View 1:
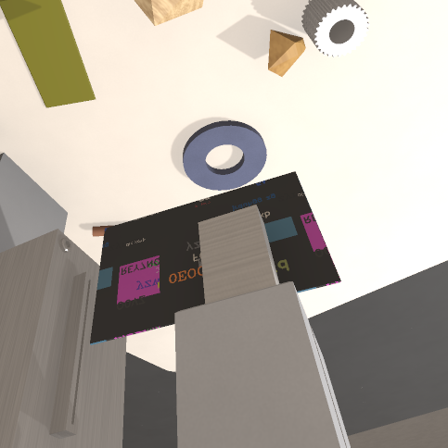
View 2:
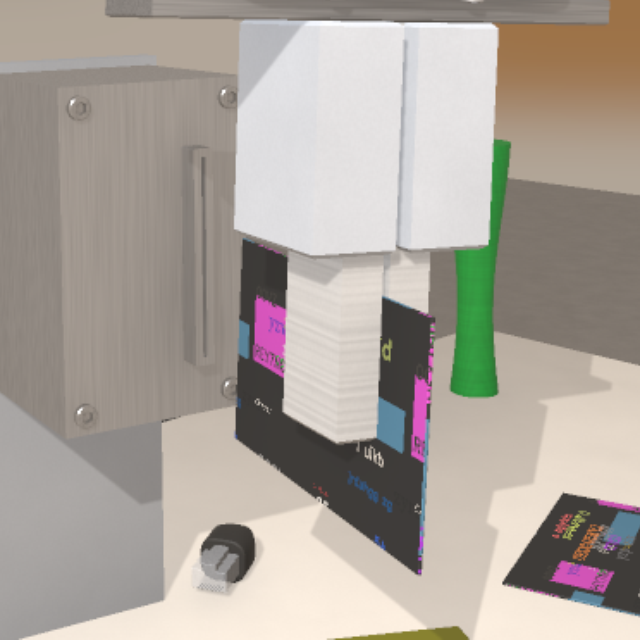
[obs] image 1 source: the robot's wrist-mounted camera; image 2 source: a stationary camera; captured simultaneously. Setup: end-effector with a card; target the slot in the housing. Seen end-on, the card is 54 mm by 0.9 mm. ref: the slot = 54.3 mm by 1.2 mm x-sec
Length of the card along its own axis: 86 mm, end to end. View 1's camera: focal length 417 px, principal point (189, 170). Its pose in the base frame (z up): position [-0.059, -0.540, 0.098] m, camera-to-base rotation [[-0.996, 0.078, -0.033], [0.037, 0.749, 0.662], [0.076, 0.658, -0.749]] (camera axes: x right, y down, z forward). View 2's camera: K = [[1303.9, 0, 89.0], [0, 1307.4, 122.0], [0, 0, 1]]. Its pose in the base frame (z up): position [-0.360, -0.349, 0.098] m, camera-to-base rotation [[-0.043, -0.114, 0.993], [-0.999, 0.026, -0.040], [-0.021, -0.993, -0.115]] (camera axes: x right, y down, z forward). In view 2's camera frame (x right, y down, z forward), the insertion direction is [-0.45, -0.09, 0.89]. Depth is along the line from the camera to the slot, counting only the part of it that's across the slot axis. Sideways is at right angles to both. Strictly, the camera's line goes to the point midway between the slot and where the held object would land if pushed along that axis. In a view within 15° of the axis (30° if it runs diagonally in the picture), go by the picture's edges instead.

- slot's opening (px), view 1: (82, 342)
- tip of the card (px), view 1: (98, 279)
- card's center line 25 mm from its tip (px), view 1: (157, 262)
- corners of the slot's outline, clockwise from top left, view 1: (88, 280), (90, 282), (74, 421), (71, 420)
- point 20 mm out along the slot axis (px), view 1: (128, 326)
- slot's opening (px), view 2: (204, 257)
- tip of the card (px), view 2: (239, 338)
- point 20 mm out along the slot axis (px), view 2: (245, 272)
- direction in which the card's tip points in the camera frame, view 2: [-0.34, -0.10, 0.94]
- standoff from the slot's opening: 8.6 mm
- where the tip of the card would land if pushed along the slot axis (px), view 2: (222, 331)
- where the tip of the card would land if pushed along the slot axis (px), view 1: (80, 286)

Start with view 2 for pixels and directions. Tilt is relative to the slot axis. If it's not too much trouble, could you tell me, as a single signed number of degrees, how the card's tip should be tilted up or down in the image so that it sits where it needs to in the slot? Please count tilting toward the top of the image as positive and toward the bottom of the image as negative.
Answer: -3°

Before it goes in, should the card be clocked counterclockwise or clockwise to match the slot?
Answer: counterclockwise

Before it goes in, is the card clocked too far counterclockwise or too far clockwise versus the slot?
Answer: clockwise

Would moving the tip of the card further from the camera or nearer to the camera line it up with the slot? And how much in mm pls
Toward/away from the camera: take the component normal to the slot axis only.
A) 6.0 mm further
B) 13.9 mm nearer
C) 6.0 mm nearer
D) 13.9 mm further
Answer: B

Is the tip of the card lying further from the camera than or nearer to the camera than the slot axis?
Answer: further

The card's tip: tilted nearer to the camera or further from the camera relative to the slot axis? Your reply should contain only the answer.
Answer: further

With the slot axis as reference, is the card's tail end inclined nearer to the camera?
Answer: yes
